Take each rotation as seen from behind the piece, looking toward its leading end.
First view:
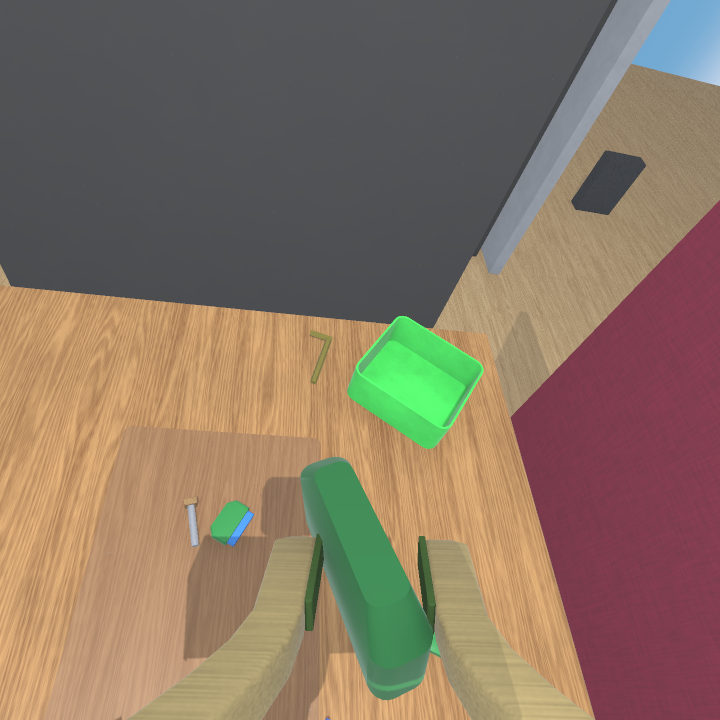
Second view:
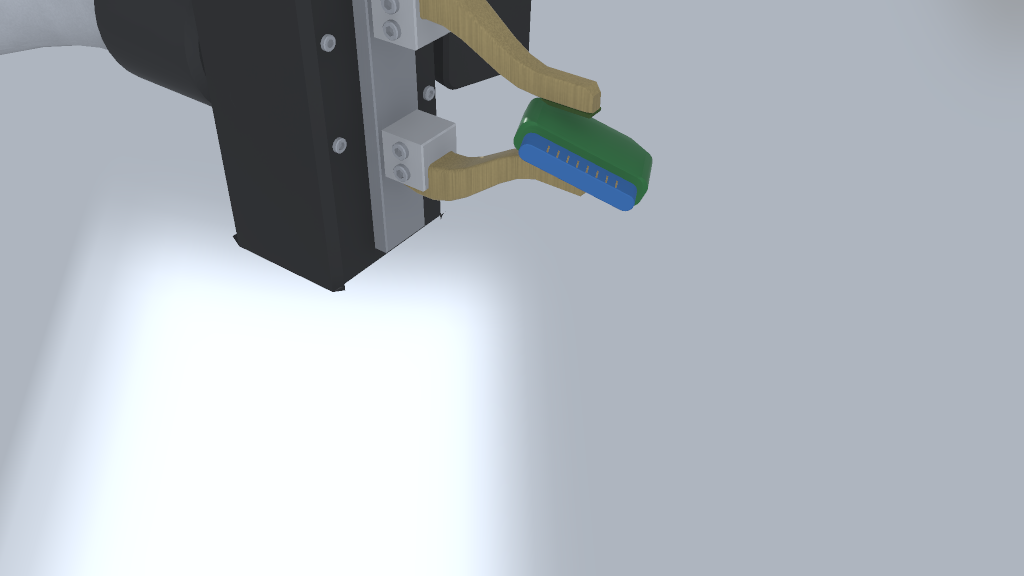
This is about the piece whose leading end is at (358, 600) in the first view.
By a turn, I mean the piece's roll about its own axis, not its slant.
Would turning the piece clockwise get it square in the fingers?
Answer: Yes
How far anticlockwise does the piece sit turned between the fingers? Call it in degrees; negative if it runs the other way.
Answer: +24.4
